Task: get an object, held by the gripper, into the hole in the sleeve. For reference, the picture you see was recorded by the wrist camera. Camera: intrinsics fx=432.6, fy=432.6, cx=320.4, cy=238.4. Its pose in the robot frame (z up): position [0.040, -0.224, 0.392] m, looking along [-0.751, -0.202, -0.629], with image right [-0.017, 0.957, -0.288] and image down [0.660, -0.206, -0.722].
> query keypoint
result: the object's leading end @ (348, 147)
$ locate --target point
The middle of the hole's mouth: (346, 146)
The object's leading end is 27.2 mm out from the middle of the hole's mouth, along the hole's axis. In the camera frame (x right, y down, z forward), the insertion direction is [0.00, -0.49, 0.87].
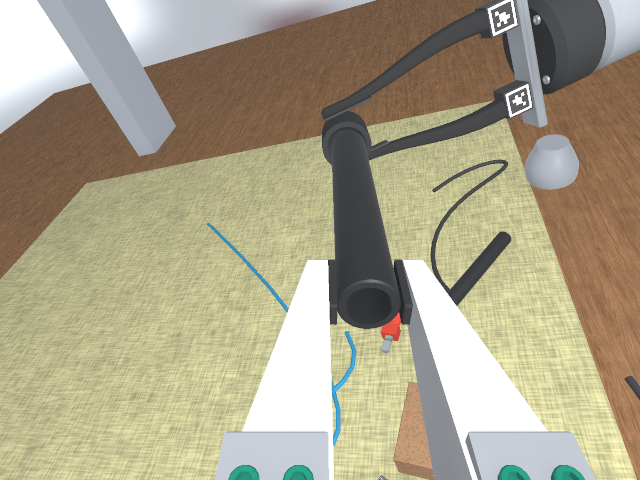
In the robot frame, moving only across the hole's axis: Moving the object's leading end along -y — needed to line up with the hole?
yes
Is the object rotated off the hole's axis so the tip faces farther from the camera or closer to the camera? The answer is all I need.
closer
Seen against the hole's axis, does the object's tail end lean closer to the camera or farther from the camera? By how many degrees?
farther, 2°
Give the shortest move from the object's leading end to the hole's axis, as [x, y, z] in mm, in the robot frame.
[1.7, -1.3, -7.7]
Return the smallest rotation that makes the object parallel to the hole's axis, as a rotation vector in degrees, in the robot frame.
[0, -2, 1]
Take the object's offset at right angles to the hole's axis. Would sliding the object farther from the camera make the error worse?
No
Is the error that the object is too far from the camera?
No
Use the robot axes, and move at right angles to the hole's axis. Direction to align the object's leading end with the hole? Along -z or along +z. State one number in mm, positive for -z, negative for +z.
+8
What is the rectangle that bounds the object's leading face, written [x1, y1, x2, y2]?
[331, 130, 365, 163]
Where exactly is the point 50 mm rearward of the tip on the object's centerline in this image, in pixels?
(353, 190)
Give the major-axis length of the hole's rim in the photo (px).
32 px
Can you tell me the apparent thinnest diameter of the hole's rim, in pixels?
31 px
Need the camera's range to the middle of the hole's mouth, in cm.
24.9 cm
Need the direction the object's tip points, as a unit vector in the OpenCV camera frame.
[0.01, -0.53, 0.85]
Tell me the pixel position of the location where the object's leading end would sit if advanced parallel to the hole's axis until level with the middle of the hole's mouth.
(345, 132)
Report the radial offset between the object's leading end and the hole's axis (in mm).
8 mm
